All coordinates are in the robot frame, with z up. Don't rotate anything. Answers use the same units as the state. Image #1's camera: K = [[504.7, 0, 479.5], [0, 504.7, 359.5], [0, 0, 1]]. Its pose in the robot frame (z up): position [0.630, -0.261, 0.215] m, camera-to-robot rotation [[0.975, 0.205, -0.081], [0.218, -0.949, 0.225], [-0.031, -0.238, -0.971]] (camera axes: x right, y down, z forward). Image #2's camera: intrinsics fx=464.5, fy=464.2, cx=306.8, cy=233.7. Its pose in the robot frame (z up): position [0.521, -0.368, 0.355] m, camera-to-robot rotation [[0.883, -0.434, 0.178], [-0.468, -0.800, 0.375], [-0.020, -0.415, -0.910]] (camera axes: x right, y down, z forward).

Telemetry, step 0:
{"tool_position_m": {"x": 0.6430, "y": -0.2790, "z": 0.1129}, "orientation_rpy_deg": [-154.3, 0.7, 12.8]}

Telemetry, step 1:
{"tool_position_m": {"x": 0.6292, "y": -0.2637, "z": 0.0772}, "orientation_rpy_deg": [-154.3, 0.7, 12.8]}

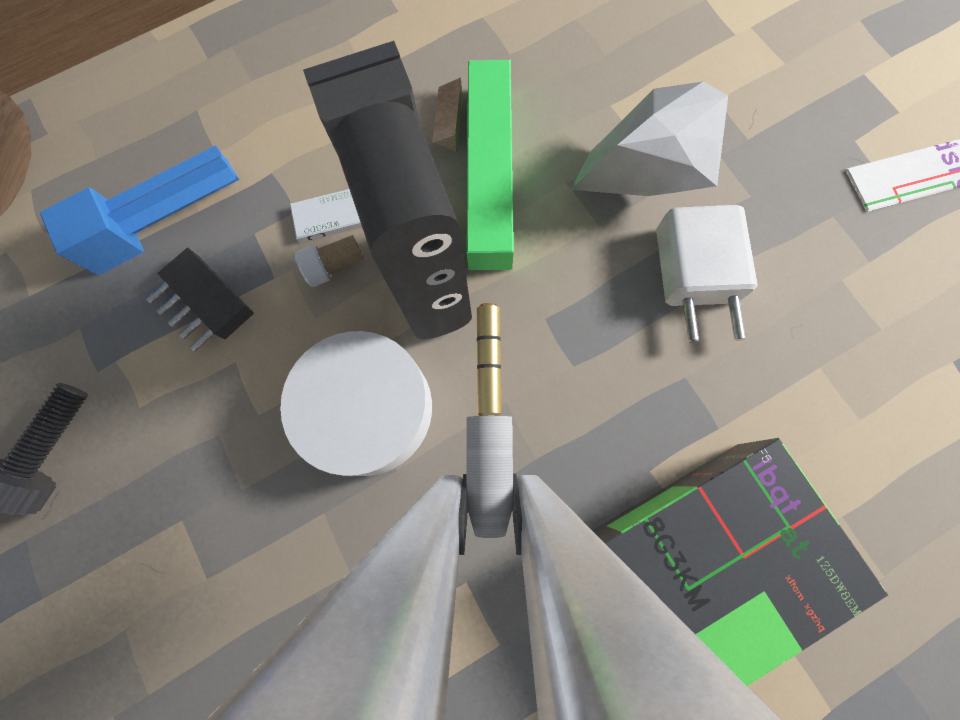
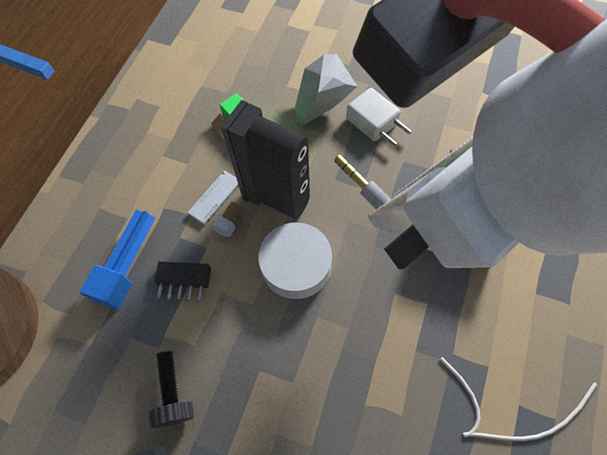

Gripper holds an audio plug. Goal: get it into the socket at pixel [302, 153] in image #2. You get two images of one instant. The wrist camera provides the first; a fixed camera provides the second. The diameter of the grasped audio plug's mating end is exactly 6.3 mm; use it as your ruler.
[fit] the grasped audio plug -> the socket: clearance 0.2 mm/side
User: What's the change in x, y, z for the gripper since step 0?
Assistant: {"x": -0.0138, "y": 0.0153, "z": -0.0357}
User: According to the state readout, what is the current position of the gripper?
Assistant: {"x": 0.6292, "y": -0.2637, "z": 0.0772}
